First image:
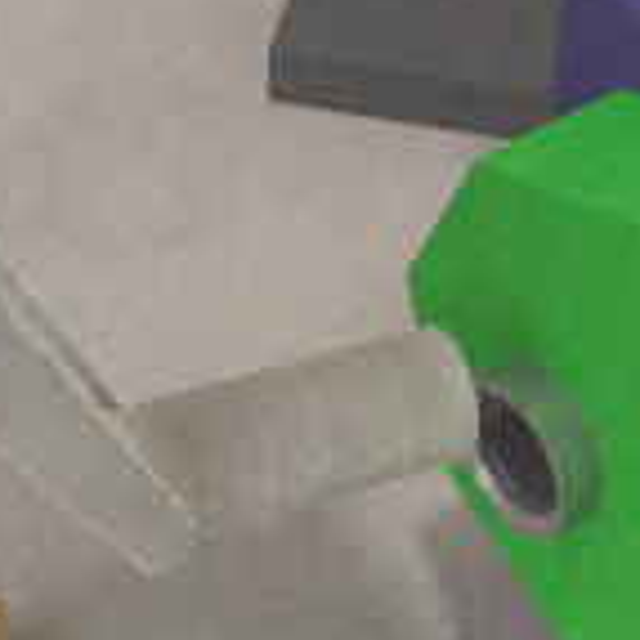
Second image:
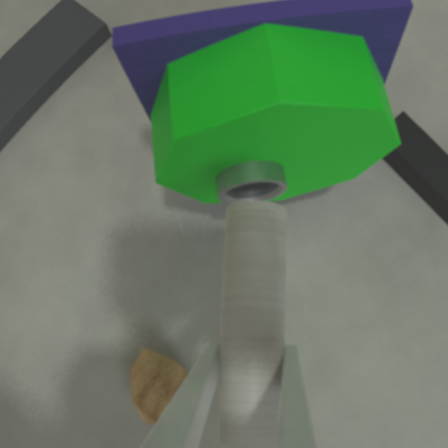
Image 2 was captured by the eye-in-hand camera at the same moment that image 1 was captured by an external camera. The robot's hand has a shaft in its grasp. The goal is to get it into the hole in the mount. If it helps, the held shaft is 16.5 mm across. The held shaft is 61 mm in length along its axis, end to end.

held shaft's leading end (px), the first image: (446, 393)
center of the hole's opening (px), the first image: (507, 460)
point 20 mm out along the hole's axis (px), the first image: (379, 529)
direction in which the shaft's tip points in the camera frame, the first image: [0.89, -0.21, 0.41]
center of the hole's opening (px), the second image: (252, 193)
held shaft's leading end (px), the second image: (256, 210)
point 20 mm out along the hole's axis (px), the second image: (263, 254)
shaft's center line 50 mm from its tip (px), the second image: (251, 398)
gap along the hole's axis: 11.4 mm
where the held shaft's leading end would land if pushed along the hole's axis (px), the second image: (250, 172)
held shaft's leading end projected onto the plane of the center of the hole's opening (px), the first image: (520, 354)
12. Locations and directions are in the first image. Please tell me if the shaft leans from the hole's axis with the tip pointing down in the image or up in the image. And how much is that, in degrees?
down, 11°
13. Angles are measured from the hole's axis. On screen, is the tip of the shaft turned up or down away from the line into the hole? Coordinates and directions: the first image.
down
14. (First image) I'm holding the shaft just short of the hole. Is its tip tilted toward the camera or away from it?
Toward the camera.
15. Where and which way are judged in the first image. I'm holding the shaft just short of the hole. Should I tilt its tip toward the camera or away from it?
Away from the camera.
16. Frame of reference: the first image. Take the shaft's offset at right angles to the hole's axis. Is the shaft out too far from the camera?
No
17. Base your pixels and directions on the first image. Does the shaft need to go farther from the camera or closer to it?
Farther from the camera, by 15.7 mm.
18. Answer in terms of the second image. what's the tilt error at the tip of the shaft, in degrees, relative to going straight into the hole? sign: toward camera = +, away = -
-3°
